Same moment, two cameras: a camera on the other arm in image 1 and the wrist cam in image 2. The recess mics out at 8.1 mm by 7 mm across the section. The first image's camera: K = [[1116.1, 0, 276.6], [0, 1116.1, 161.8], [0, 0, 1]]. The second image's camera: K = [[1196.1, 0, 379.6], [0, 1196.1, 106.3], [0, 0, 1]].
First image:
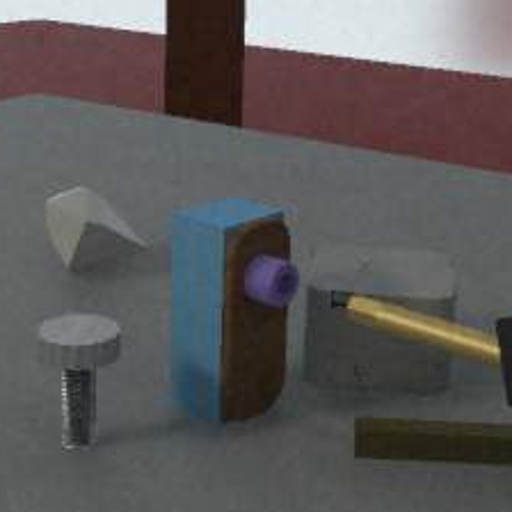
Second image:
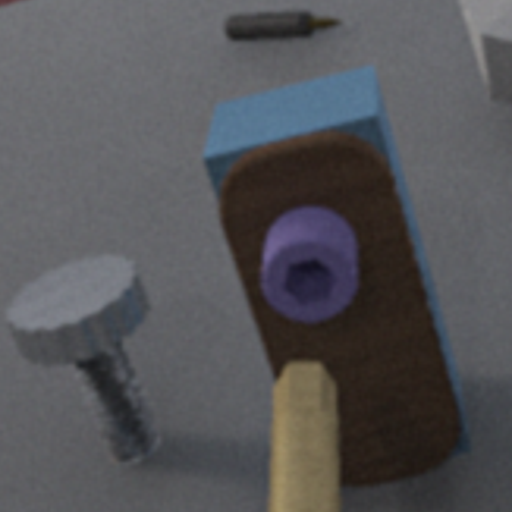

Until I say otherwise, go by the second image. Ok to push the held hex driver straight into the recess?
No. Twist the held hex driver 15° anticlockwise, as seen from its back end. Then guide it straight in.
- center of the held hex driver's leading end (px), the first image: x=352, y=307
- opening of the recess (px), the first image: x=285, y=285
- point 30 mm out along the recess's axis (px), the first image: x=367, y=312
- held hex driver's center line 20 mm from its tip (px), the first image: x=413, y=325
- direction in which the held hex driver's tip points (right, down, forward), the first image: [-0.78, -0.18, 0.60]
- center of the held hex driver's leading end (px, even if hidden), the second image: x=304, y=383
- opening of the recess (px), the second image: x=309, y=282
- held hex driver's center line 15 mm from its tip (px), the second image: x=304, y=461
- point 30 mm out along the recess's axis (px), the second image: x=304, y=409
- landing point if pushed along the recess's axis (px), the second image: x=309, y=281
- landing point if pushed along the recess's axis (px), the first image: x=285, y=285
